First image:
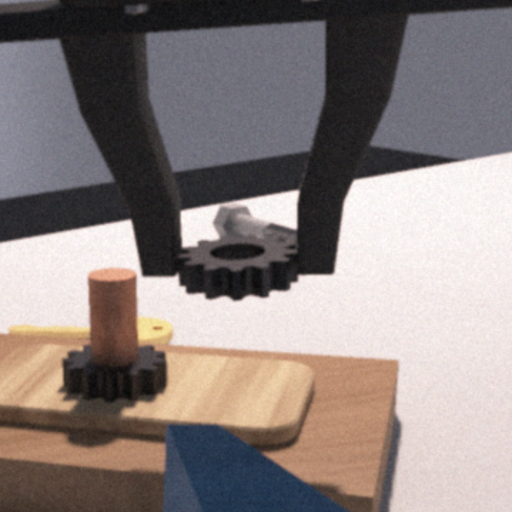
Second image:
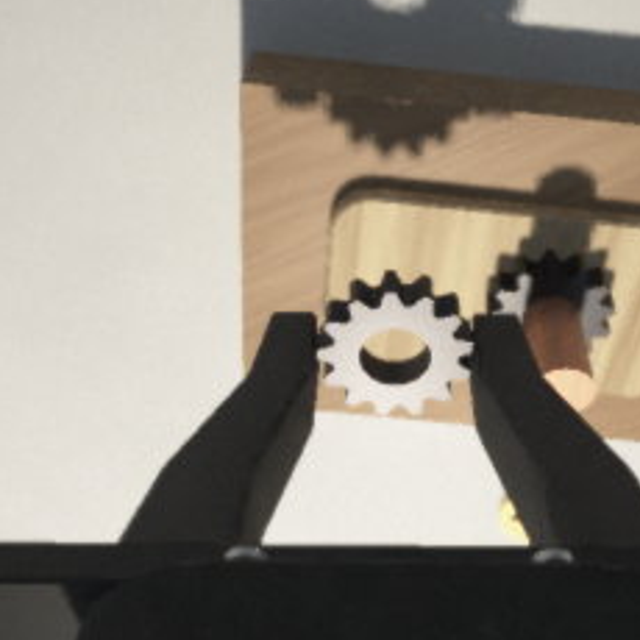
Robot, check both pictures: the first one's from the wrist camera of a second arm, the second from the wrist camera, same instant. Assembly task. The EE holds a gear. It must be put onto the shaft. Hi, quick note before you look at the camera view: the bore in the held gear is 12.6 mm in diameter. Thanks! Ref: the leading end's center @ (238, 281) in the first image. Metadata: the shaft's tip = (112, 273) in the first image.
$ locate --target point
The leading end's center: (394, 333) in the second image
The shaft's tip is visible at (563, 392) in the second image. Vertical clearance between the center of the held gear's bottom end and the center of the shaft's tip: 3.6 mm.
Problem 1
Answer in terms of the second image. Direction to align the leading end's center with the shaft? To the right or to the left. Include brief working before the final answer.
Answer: Leading end at (394, 333), shaft at (563, 392)
Gap along the axis ≈ 3.6 mm
Pushed straight on, it lands at (395, 320)
Its miss has a component of 162.3 px to the left
Scale that way ≈ 5.35 px/mm
Offset = 162.3 / 5.35 = 30.3 mm
=> Right
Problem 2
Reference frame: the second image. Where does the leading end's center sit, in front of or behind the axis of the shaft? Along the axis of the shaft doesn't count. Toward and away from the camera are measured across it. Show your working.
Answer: The second image: leading end at (394, 333), shaft at (563, 392)
The first image: leading end at (238, 281), shaft at (112, 273)
Let g be the gap along the axis, d the offset away from the second image's camera, and s the offset to the right in the second image
s ≈ -30.4 mm
In the second image it looks -15.0 mm out along the axis: 0.7 g + 0.7 d + 0.09 s = -15.0
In the first image it looks -2.6 mm out along the axis: 0.96 g + 0.26 d + 0.02 s = -2.6
Solving: g = 3.7 mm, d = -21.2 mm
=> In front
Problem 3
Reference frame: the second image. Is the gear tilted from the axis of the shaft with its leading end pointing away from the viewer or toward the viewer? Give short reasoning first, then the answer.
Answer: If it were straight, the gear would be seen about 40° from end-on
It's seen about 37° from end-on
Its rear end leans 40 - 37 = 3° toward the viewer, so its leading end points away from the viewer
=> Away
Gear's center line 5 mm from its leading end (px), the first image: (237, 260)
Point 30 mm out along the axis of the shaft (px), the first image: (108, 153)
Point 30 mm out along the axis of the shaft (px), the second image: (585, 517)
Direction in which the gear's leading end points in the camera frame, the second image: [0.01, -0.60, 0.80]
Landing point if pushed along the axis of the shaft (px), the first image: (238, 296)
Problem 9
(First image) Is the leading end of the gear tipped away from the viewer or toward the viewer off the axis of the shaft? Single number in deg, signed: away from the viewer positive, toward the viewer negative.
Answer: 3
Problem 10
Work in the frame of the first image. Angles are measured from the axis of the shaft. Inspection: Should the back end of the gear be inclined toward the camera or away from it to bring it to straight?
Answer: The back end should be inclined 3° away from the camera.
